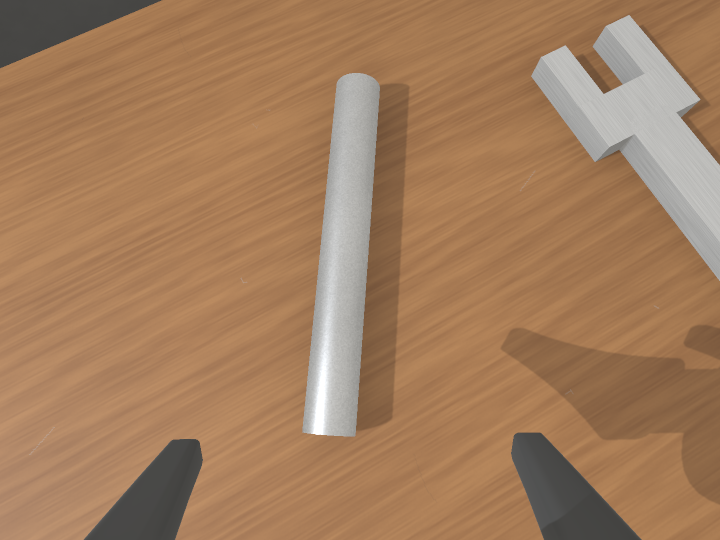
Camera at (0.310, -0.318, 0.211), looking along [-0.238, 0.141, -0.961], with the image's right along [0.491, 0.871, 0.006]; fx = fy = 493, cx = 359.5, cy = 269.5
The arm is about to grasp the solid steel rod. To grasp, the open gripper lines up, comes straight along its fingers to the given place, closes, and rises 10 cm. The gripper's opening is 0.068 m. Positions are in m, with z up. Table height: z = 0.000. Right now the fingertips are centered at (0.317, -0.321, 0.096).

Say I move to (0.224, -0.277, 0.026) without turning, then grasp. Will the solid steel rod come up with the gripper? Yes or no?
No

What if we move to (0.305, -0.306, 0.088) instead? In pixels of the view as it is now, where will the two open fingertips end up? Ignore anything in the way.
(251, 369) and (527, 364)

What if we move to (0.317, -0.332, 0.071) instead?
(193, 464) and (450, 459)

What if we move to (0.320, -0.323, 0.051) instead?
(245, 454) and (468, 449)
